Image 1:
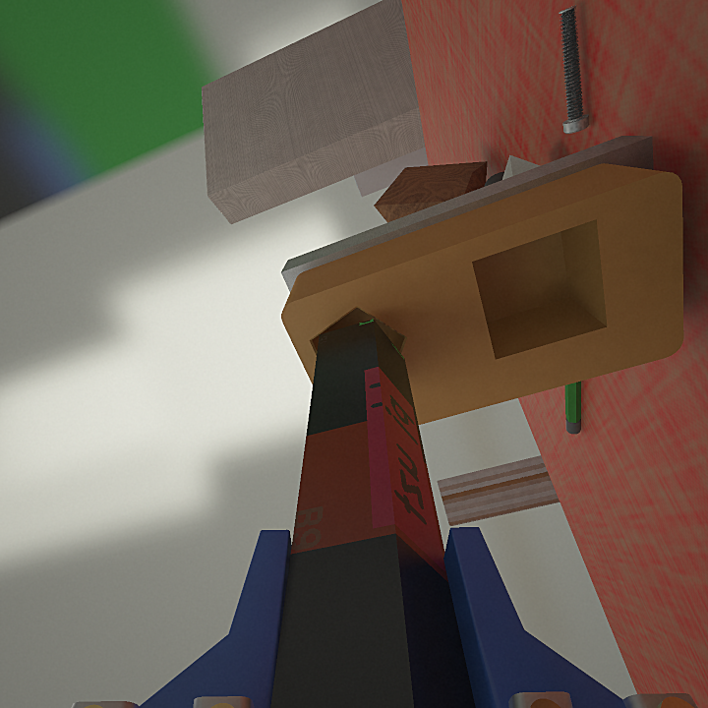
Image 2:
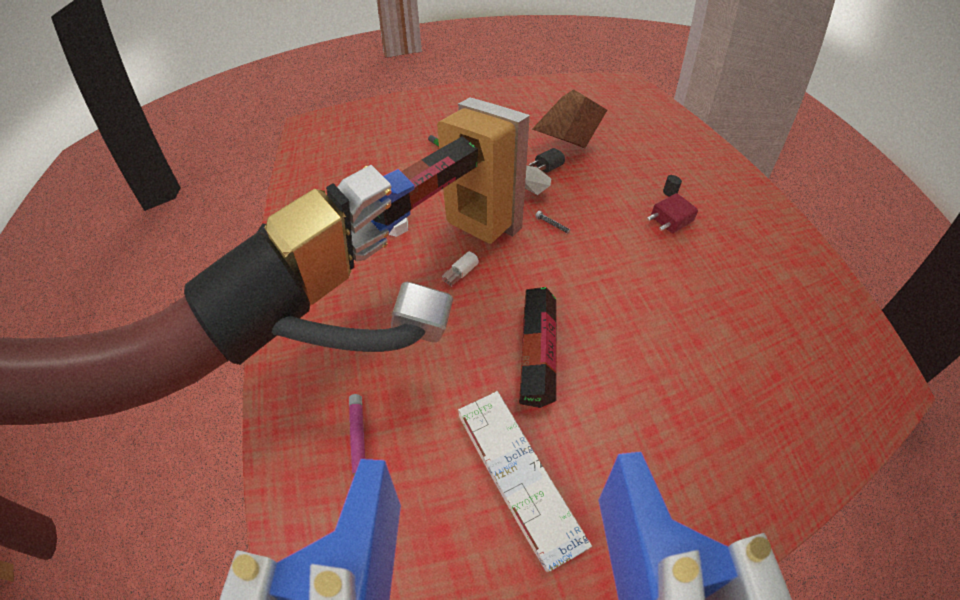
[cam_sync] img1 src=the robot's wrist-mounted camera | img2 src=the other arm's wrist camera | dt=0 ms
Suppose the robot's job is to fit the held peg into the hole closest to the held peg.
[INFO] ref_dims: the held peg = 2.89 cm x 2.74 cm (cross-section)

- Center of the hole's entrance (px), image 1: (358, 353)
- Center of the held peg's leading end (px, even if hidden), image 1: (357, 356)
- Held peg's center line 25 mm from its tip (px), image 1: (359, 404)
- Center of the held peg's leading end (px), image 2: (467, 152)
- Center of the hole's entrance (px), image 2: (469, 150)
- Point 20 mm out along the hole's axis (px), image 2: (454, 160)
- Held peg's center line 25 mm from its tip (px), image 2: (446, 164)
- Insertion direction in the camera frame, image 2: [0.61, -0.63, 0.48]
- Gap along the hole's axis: 3.3 mm
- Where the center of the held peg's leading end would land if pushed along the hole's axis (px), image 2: (470, 150)
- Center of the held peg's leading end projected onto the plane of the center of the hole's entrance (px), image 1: (358, 351)
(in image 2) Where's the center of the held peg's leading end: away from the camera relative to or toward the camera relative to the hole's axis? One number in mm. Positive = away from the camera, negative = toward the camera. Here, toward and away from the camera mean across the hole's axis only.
-0.3
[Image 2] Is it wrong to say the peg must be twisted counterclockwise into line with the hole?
No
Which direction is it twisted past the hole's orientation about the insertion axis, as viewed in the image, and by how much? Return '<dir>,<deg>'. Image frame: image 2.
clockwise,20
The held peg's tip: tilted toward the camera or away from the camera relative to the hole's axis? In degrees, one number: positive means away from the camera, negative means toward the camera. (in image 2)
-2
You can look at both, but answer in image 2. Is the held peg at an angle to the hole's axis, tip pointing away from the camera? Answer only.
No
